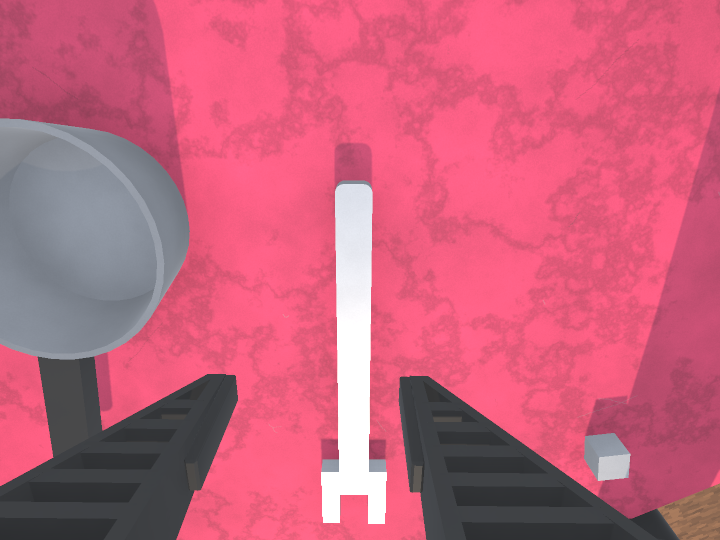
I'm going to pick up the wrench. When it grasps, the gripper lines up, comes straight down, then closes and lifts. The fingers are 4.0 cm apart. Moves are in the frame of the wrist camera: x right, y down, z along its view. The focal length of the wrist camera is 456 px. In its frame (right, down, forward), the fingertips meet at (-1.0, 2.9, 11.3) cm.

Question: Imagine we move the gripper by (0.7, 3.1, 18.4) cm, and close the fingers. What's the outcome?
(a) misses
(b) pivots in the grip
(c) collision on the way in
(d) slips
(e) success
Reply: e

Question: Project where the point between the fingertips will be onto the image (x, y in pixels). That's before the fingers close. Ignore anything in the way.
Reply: (355, 362)
